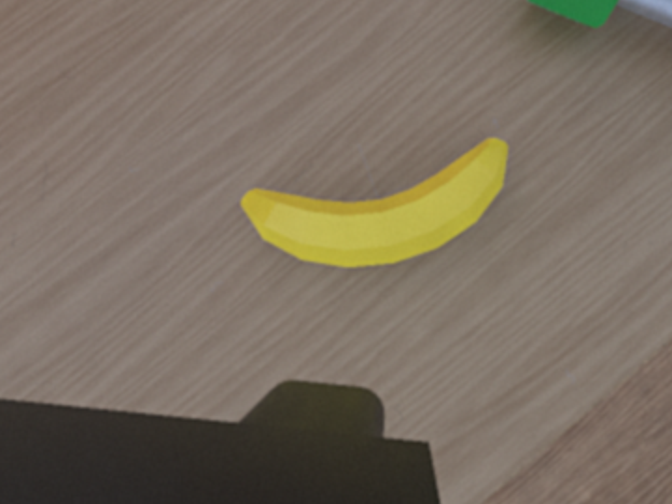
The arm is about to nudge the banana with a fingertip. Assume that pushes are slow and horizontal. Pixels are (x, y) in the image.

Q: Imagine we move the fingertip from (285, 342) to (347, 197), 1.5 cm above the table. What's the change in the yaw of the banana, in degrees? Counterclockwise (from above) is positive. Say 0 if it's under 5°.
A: -26

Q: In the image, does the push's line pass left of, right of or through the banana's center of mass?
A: Left of it

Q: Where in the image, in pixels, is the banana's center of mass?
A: (383, 215)

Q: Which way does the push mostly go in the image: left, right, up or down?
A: up
